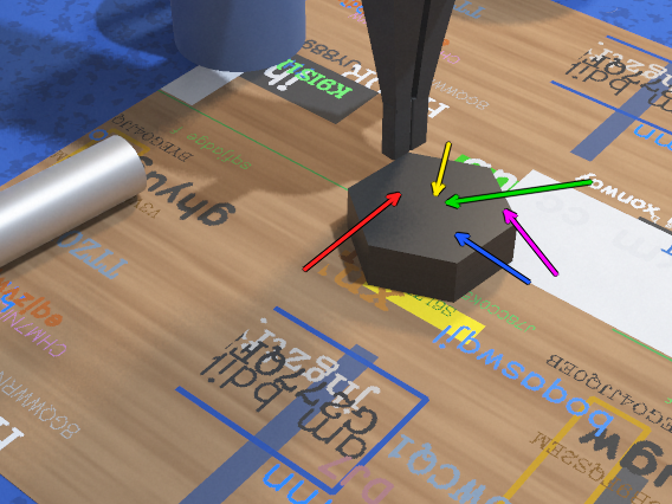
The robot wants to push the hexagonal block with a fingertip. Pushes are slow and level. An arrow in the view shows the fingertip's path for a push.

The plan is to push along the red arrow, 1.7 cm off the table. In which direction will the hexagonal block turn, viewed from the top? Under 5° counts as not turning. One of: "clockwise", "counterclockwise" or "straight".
clockwise
